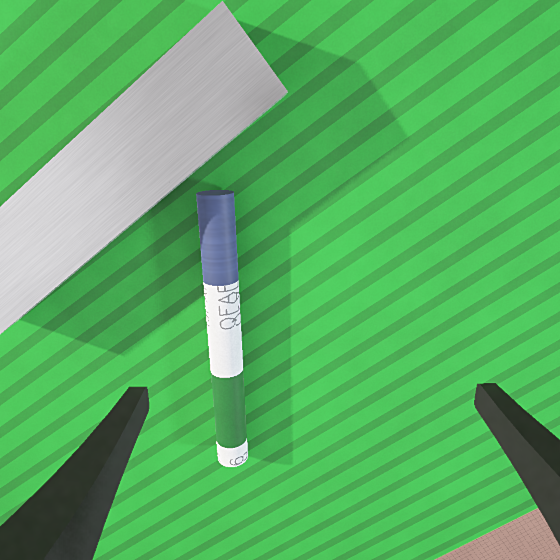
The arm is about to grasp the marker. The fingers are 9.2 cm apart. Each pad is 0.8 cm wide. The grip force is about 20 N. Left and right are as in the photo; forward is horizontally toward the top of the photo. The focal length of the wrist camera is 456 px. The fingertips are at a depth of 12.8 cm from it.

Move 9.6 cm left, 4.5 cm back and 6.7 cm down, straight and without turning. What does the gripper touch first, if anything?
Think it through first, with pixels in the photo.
Path of the gripper's tip: [312, 394] to [85, 397]
Height above the table: 9.6 cm to 3.0 cm
Nothing is in the way.
Answer: Nothing
